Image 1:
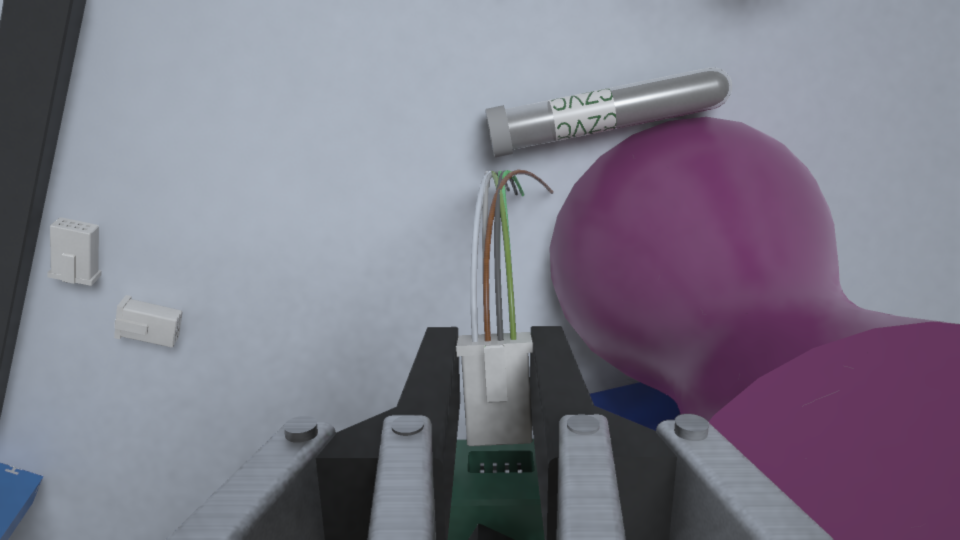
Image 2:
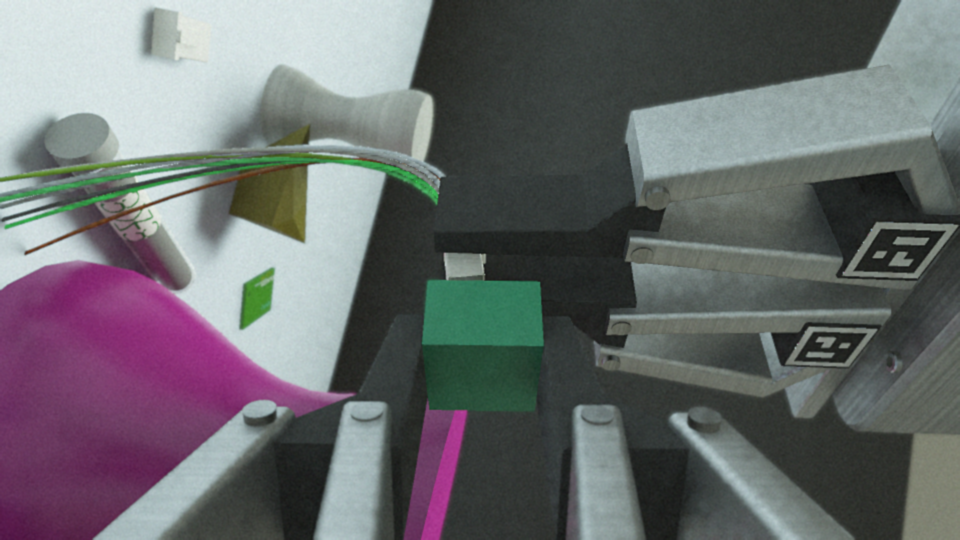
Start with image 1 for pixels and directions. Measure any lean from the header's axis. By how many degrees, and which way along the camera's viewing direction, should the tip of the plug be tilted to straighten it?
8° away from the camera

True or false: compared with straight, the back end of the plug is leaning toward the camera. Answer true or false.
false

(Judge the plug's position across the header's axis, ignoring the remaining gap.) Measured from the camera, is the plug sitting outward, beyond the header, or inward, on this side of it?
Outward

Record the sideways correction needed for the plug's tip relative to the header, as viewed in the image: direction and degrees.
Left, 2°

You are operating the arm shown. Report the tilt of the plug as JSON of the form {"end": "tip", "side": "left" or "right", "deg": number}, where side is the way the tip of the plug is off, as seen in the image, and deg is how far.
{"end": "tip", "side": "right", "deg": 2}
